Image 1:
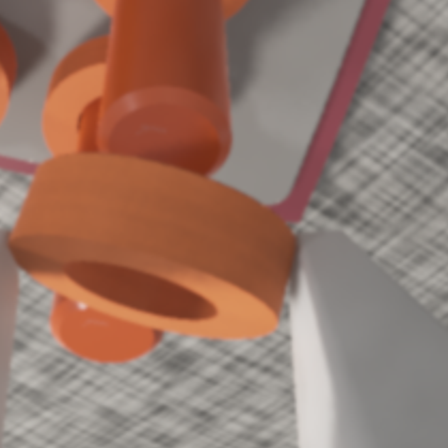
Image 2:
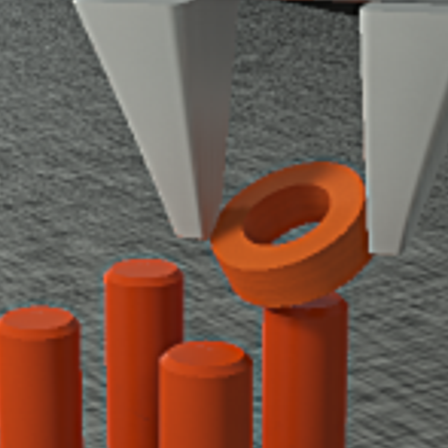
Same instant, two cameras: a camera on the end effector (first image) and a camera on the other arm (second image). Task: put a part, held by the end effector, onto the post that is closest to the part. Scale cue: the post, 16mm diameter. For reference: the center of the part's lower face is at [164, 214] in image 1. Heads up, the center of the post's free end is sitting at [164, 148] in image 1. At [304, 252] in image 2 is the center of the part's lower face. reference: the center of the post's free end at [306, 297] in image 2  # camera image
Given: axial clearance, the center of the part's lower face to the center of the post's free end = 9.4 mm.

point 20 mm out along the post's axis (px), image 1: [160, 270]
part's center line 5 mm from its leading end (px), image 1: [151, 255]
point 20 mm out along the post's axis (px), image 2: [307, 194]
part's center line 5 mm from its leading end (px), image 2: [295, 232]
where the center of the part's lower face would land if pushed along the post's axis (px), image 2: [304, 300]
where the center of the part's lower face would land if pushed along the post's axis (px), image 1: [165, 161]
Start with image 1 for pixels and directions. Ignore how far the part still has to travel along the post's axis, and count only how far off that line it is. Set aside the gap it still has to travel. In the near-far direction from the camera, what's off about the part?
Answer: It's too far from the camera.
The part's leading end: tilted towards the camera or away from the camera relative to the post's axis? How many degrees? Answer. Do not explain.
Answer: 27° towards
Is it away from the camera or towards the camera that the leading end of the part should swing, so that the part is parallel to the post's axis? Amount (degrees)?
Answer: 27° away
